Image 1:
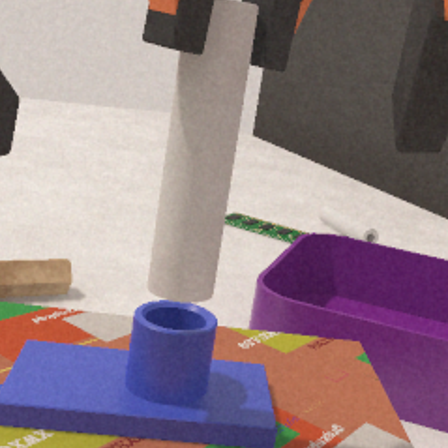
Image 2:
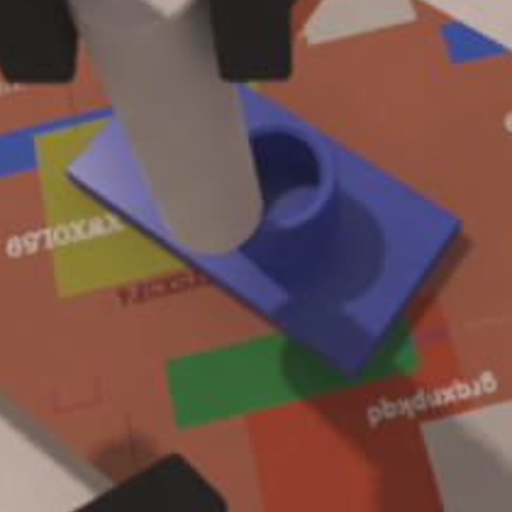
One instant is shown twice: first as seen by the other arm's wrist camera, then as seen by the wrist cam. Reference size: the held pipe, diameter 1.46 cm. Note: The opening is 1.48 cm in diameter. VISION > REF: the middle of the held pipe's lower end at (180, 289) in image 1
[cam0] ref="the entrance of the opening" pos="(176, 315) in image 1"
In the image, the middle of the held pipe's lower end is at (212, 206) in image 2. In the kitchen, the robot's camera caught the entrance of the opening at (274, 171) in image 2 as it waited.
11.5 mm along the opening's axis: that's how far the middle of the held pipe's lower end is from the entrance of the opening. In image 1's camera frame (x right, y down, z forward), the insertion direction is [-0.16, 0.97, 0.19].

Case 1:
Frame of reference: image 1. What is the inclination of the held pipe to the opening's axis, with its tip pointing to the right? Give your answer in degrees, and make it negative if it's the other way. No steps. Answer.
0
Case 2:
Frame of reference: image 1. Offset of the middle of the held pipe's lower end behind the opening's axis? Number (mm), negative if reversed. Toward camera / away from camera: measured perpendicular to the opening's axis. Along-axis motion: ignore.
-13
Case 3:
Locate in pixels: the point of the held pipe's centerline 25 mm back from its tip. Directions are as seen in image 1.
(196, 179)
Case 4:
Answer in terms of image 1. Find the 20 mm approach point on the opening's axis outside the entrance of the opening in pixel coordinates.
(188, 236)
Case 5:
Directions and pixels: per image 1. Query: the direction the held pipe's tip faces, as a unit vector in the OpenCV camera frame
[-0.16, 0.97, 0.19]
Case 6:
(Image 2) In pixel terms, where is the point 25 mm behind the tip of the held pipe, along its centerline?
(187, 133)
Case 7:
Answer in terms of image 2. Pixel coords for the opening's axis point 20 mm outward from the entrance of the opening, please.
(263, 115)
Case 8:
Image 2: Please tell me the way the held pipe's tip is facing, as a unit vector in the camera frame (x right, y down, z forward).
[0.08, 0.44, 0.90]
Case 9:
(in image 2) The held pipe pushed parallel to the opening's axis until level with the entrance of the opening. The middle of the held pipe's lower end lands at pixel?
(221, 234)
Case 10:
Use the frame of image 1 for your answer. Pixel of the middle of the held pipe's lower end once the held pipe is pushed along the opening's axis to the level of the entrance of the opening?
(173, 338)
